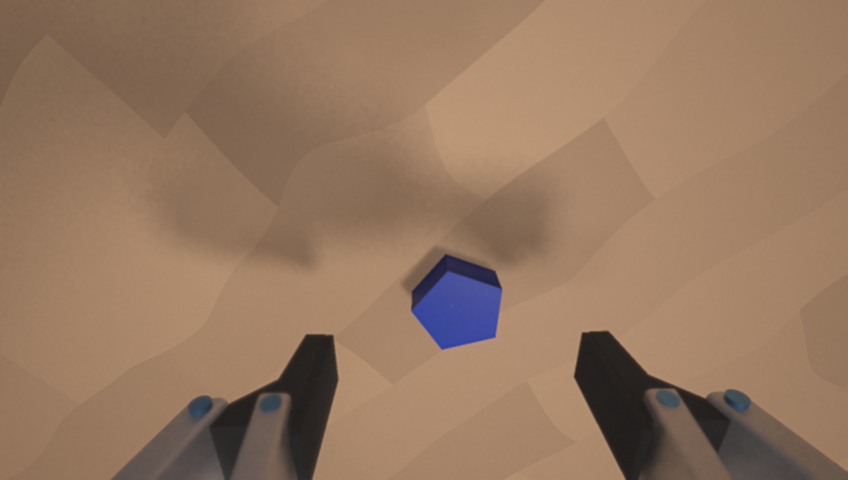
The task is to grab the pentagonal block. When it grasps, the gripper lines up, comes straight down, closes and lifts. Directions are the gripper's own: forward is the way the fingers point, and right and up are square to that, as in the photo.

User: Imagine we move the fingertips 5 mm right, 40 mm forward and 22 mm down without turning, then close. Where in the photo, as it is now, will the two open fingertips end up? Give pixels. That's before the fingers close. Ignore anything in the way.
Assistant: (372, 334) and (544, 332)

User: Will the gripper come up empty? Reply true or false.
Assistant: false

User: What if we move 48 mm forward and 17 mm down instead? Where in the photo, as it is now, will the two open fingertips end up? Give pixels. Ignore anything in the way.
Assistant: (362, 314) and (529, 312)

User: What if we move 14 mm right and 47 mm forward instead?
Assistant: (393, 278) and (567, 276)

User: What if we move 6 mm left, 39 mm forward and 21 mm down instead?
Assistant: (344, 335) and (517, 333)

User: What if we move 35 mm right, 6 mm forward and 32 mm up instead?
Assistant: (459, 247) and (714, 245)

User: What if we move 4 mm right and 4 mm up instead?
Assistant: (350, 346) and (593, 344)

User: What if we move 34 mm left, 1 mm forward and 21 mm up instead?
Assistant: (206, 293) and (464, 291)

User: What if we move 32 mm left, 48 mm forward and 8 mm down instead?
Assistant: (284, 297) and (454, 295)
